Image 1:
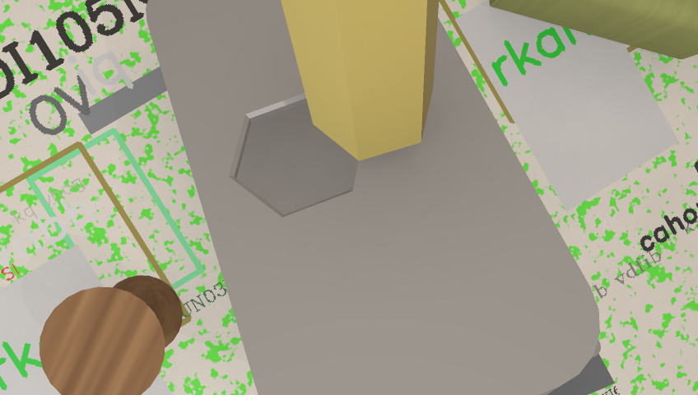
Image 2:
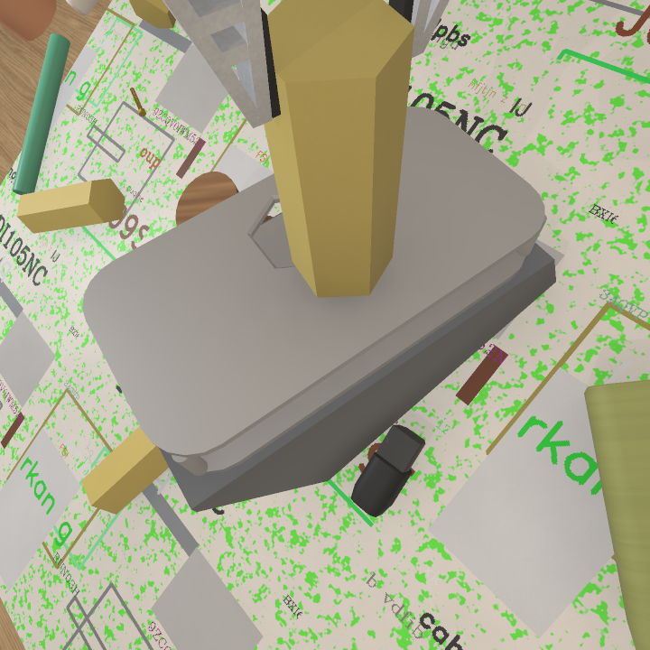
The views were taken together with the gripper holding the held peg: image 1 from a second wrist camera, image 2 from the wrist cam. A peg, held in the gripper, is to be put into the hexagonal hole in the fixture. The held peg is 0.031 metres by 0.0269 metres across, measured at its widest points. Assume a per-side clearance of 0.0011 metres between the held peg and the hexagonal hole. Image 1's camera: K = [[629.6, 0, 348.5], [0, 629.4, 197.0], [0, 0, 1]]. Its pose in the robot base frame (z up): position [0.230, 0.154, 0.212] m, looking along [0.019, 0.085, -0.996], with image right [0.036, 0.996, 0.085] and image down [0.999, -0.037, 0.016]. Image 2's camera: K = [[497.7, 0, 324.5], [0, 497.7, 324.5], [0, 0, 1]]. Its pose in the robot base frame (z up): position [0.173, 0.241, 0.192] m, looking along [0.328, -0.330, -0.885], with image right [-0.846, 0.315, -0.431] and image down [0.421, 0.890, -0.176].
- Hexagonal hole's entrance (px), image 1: [297, 151]
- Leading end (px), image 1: [373, 106]
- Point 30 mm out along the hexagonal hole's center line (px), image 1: [274, 81]
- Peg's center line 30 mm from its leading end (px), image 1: [366, 26]
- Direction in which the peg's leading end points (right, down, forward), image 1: [0.08, 0.41, 0.91]
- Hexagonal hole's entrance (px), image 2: [300, 227]
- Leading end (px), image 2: [342, 259]
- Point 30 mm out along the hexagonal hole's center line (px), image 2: [288, 159]
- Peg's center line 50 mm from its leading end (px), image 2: [334, 127]
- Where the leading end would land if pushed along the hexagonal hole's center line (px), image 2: [342, 266]
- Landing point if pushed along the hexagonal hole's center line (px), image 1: [374, 114]
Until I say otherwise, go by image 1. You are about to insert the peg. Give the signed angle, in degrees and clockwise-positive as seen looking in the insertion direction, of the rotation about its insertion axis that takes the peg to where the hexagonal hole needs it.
-4°
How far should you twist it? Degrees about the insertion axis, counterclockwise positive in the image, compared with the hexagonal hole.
+4
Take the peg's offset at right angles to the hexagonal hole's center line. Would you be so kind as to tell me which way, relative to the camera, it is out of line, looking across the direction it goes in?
Away from the camera
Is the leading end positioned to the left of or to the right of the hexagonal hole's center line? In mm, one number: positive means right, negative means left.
20.6
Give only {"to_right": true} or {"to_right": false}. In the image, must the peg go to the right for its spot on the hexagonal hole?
{"to_right": false}
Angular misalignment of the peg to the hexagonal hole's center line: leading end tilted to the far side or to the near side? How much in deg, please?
0°
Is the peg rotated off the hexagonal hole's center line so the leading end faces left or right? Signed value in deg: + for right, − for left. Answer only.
0
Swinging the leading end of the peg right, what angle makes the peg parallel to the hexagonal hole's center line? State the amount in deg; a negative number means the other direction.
0
